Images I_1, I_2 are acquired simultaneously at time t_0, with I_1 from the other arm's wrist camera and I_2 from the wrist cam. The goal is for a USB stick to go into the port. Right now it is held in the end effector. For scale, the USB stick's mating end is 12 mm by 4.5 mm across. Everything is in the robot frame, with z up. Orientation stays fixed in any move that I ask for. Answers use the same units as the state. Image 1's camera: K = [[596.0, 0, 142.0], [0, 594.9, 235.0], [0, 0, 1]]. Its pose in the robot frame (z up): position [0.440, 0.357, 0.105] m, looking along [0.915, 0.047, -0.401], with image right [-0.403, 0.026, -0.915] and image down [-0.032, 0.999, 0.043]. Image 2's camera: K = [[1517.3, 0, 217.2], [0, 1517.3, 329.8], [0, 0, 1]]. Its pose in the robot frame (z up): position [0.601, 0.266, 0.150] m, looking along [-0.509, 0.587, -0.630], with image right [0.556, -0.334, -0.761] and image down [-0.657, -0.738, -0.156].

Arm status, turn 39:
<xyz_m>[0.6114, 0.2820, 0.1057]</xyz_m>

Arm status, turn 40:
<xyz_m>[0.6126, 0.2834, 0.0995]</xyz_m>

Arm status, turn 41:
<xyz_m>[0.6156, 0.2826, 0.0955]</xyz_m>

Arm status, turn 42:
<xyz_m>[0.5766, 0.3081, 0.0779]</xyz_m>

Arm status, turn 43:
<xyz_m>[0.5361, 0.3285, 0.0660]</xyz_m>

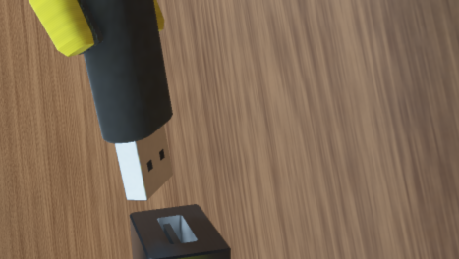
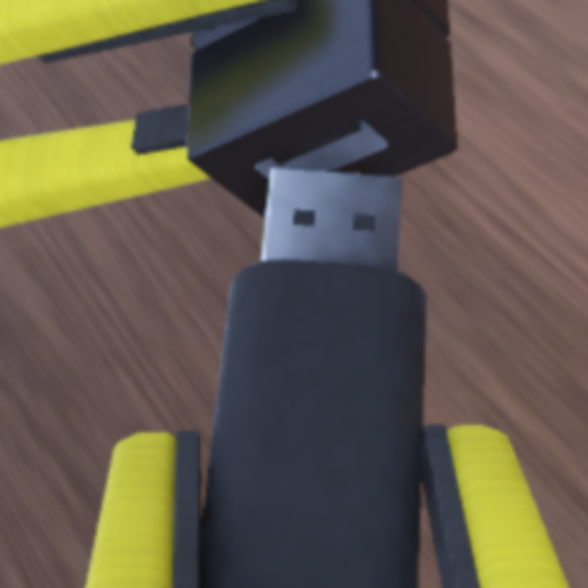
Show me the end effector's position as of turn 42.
[0.5766, 0.3081, 0.0779]

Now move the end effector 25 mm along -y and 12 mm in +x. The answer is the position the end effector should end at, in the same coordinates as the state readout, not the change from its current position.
[0.5481, 0.3035, 0.0660]

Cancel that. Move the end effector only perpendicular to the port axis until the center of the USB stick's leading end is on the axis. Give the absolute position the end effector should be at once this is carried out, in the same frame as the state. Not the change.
[0.5313, 0.3297, 0.0633]
